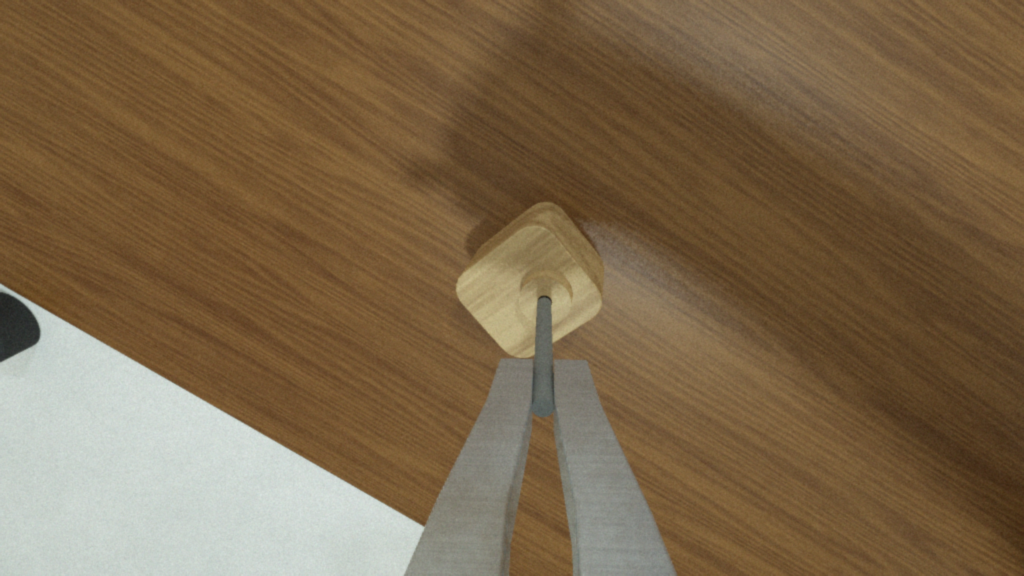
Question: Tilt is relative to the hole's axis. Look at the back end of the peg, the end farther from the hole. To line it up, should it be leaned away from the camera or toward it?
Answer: Away

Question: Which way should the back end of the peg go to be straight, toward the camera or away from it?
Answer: Away from the camera, by 7°.

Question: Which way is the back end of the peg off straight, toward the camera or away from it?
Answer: Toward the camera, by 7°.

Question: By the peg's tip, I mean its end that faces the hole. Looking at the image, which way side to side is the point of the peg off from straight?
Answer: Left
